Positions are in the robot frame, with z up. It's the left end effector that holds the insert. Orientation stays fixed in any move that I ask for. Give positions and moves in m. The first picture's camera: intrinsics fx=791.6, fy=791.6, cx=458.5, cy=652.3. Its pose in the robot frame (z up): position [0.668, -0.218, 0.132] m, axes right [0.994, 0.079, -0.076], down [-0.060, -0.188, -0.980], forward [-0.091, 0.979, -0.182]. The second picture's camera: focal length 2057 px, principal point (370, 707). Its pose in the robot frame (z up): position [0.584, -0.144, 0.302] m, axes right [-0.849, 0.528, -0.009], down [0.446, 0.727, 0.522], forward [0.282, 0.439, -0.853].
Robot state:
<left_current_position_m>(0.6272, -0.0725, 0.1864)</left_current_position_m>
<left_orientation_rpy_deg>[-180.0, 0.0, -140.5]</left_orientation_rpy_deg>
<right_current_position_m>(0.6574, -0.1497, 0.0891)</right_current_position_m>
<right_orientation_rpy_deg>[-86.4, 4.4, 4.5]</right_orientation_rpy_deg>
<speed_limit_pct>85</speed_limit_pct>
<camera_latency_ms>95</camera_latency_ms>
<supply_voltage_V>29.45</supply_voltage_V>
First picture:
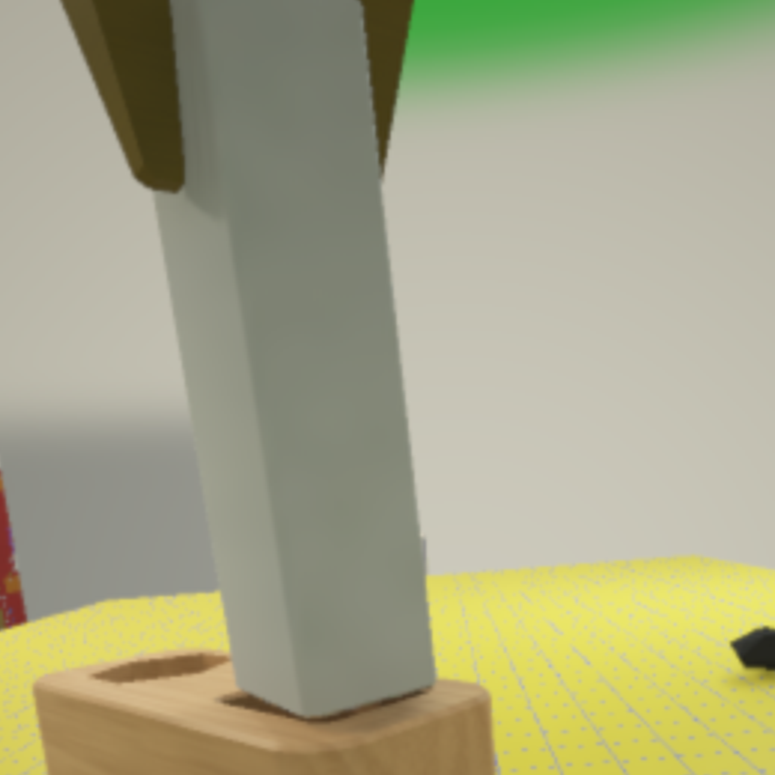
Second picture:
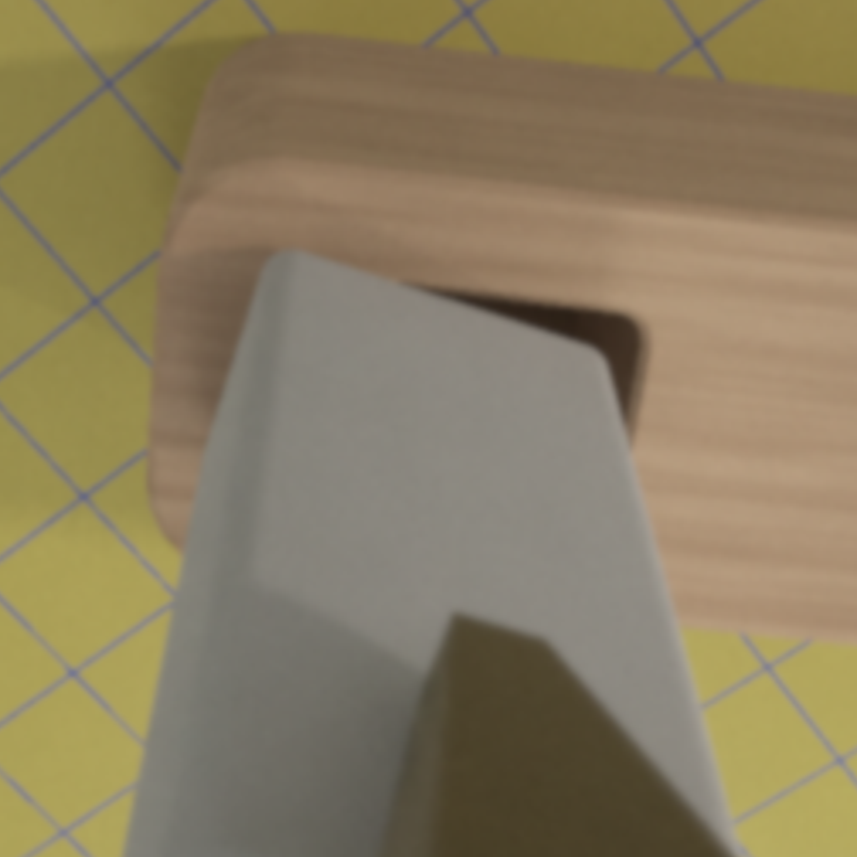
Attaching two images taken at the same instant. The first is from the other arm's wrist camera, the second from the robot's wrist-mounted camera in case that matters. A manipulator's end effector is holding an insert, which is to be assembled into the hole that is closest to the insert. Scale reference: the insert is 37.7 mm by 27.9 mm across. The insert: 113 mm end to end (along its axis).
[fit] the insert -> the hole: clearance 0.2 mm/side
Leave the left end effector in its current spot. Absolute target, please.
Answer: (0.6272, -0.0725, 0.1864)
